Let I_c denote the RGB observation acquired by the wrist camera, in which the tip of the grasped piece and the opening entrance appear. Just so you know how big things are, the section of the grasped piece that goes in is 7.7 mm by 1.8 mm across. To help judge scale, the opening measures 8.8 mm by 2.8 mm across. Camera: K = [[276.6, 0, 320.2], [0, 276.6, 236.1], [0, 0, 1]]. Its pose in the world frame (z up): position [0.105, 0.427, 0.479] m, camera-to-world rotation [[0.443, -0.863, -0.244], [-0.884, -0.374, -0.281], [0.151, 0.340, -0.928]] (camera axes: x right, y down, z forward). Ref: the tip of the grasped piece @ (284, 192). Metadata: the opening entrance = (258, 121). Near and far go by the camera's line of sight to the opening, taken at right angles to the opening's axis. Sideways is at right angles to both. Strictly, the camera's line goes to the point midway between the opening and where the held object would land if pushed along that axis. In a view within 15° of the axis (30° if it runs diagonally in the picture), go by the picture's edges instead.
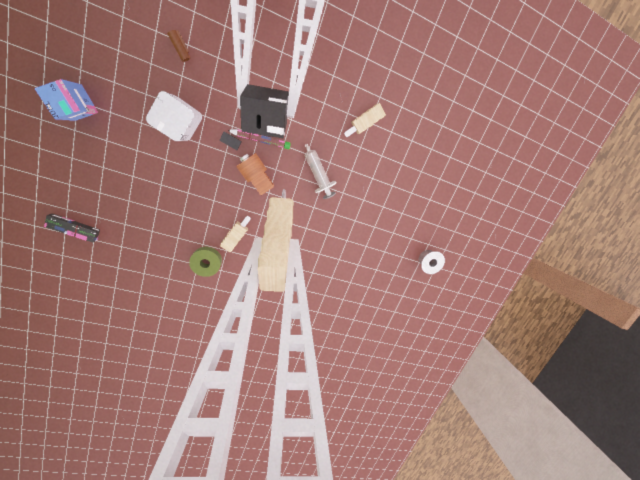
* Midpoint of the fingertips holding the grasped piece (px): (277, 242)
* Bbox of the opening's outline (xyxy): [256, 114, 261, 128]
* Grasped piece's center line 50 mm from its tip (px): (275, 254)
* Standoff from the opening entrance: 2.61 cm
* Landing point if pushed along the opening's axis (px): (288, 169)
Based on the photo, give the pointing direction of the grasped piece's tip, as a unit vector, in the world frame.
[0.46, 0.08, -0.89]
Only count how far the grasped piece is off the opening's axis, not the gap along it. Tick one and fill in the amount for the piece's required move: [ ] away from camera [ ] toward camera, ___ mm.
Toward camera, 25.9 mm
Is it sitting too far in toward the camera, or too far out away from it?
Too far out away from it
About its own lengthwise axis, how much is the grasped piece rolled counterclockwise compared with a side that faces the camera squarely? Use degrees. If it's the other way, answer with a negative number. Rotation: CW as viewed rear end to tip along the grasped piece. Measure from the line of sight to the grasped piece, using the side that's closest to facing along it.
6
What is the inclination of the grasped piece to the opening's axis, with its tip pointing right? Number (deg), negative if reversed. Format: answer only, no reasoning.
-1
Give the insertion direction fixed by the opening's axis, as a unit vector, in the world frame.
[0.45, 0.06, -0.89]
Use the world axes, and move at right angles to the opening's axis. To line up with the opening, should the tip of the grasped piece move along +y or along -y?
+y
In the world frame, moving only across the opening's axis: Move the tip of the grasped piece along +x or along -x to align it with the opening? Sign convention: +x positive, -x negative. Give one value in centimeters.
1.91
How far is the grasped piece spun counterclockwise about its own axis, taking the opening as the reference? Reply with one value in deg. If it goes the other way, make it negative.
4
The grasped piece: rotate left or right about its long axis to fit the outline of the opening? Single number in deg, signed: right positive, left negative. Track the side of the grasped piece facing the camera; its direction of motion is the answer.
4
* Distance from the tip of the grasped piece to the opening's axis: 3.62 cm
